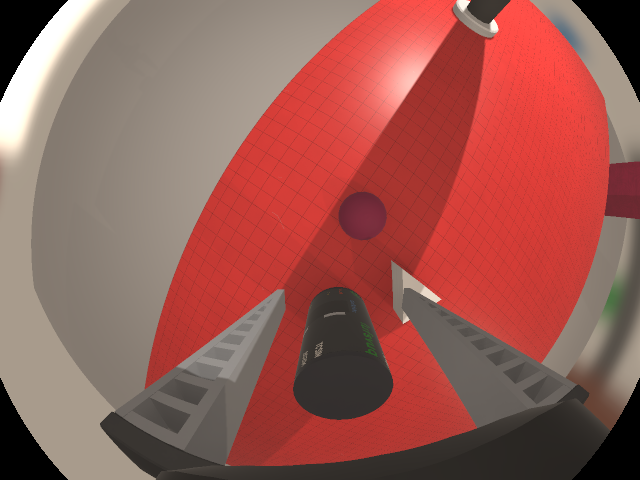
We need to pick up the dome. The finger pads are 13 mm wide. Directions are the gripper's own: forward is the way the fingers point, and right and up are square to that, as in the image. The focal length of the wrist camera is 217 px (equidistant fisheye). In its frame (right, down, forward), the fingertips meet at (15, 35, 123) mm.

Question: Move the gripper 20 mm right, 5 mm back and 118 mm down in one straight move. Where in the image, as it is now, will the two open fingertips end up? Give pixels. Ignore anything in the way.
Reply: (319, 424) and (402, 418)

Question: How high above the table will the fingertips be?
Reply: 112 mm

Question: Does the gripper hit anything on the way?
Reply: Yes.

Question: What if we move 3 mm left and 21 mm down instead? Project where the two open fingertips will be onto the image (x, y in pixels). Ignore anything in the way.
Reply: (281, 329) and (393, 328)

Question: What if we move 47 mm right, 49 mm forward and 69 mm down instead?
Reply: (351, 346) and (422, 340)
